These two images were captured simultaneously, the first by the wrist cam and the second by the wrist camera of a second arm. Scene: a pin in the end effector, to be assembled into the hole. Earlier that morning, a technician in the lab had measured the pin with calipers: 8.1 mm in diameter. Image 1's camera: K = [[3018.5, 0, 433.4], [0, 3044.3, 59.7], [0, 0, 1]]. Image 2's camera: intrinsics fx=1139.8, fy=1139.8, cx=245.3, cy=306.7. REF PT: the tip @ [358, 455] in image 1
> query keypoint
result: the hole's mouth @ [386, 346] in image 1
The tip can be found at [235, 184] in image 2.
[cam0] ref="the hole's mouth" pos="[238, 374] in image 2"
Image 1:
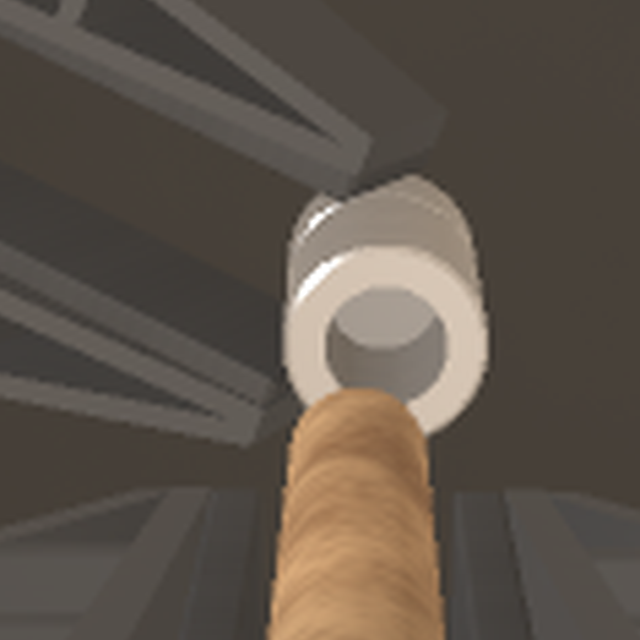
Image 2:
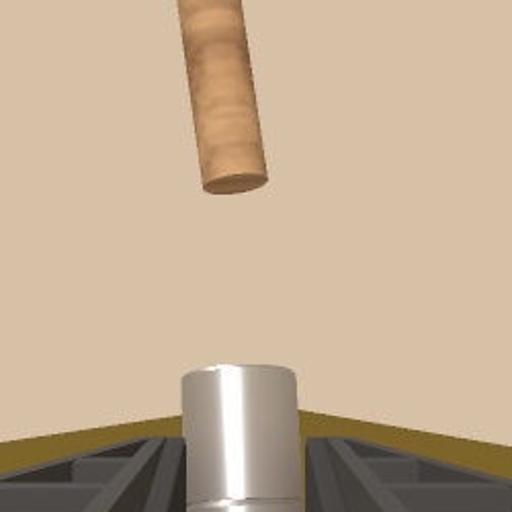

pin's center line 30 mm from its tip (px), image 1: [357, 582]
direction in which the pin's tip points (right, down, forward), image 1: [-0.02, -0.08, 1.00]
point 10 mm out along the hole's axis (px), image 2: [234, 293]
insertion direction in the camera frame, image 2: [0.04, 0.97, -0.23]
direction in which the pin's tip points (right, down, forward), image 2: [0.14, 0.97, -0.19]
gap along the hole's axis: 23.3 mm
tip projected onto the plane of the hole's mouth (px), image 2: [243, 371]
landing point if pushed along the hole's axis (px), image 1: [356, 346]
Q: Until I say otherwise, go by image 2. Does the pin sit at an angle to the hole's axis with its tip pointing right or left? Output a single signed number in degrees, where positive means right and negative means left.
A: 5
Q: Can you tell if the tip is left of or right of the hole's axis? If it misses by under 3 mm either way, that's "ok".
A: ok
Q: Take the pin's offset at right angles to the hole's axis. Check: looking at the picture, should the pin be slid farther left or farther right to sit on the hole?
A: Farther left
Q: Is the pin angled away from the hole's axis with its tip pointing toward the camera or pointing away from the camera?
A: away
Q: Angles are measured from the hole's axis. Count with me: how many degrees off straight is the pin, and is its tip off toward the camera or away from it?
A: 3 degrees, away from the camera.
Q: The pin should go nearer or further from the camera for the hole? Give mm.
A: Further, 1.9 mm.
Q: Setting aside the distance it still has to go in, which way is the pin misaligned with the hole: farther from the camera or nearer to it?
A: Nearer
